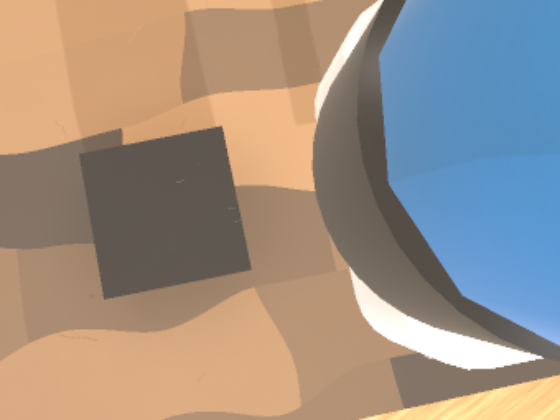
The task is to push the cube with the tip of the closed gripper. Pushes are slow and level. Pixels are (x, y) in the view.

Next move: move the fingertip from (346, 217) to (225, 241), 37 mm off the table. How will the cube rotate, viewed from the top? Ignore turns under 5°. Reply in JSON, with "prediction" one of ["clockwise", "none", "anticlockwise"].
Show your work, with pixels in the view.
In the view, it goes mostly left.
The center of mass is at (169, 216).
The push's line passes below the center of mass.
Pushing left, below the center of mass, turns it clockwise.
Answer: {"prediction": "clockwise"}
